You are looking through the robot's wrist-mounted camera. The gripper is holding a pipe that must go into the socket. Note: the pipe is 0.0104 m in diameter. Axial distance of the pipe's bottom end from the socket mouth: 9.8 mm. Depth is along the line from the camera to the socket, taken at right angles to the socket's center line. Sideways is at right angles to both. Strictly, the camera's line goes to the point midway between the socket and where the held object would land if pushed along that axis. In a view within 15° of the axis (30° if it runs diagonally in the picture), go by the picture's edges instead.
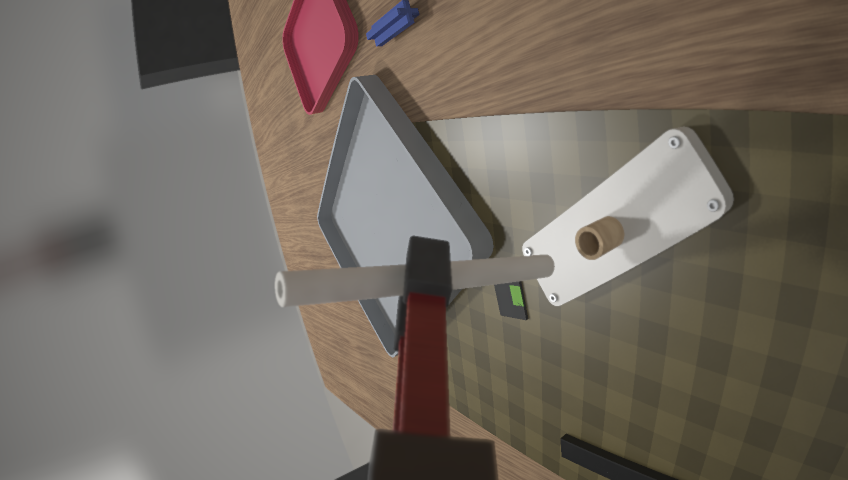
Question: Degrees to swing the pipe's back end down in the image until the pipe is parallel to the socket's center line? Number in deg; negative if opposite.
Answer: 13
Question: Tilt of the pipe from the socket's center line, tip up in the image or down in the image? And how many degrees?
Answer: 13° down
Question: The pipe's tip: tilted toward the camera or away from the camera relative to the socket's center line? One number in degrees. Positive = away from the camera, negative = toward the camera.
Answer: 9
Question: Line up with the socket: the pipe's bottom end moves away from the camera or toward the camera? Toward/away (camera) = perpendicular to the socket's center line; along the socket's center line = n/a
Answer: Toward
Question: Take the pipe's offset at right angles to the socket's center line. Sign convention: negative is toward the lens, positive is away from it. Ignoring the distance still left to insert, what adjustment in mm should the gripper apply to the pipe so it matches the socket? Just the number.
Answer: -20.0
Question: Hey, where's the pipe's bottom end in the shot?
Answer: (545, 265)
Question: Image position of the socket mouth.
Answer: (588, 243)
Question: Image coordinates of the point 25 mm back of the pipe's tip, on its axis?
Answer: (507, 270)
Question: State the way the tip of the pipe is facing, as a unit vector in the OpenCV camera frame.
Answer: [0.81, -0.01, 0.59]
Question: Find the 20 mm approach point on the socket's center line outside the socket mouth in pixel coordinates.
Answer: (560, 258)
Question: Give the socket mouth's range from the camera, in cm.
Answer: 19.5 cm
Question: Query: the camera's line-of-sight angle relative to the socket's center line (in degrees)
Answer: 40
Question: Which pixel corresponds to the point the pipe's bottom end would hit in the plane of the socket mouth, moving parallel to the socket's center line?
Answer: (559, 258)
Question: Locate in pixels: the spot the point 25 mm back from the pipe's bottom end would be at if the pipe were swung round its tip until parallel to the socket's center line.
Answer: (506, 285)
